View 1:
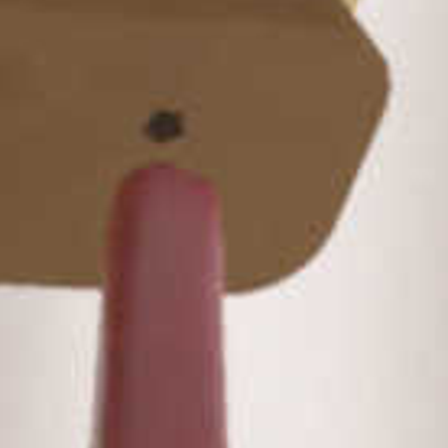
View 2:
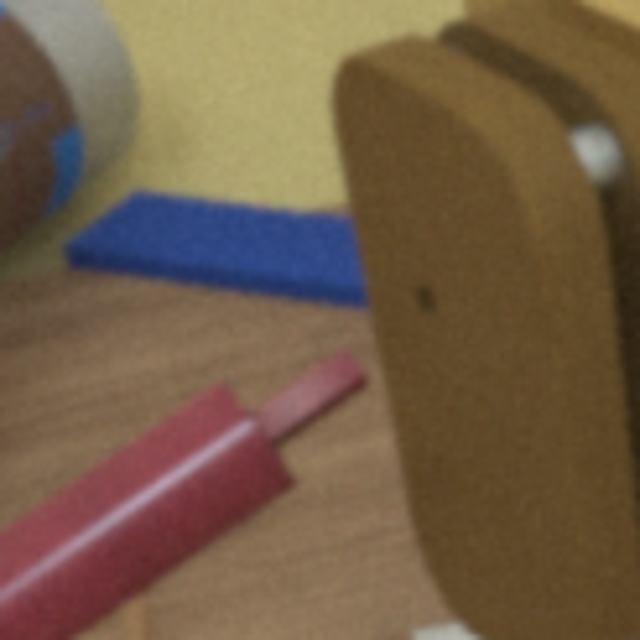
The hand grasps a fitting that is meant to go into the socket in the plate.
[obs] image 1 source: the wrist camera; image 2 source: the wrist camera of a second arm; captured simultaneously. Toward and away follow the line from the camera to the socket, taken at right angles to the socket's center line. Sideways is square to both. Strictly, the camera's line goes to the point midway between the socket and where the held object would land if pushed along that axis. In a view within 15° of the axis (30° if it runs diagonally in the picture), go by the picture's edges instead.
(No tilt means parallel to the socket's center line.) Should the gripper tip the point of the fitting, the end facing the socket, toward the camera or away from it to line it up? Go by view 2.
Away from it

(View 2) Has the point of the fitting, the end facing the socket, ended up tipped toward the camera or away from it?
Toward the camera

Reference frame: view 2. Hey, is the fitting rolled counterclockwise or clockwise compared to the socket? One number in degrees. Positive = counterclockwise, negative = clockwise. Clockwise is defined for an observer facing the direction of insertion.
4

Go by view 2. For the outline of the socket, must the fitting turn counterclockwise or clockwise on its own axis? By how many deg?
clockwise, 4°

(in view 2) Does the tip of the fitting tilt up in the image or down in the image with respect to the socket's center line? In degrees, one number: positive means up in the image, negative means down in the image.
13

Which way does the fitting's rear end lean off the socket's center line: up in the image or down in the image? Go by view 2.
down
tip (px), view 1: x=162, y=177
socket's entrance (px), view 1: x=164, y=126
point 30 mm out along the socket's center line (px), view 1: x=278, y=341
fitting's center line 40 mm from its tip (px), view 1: x=157, y=407
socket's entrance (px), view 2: x=427, y=306
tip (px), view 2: x=357, y=364
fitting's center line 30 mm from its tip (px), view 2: x=58, y=571
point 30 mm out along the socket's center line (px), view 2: x=97, y=433
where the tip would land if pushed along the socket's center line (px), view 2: x=434, y=334
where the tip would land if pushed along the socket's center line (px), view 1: x=137, y=129
